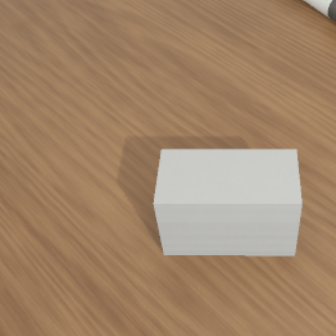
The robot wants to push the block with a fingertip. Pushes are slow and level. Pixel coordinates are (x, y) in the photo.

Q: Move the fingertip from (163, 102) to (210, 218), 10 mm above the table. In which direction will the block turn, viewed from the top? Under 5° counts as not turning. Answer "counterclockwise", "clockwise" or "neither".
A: counterclockwise

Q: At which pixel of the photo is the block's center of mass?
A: (229, 203)
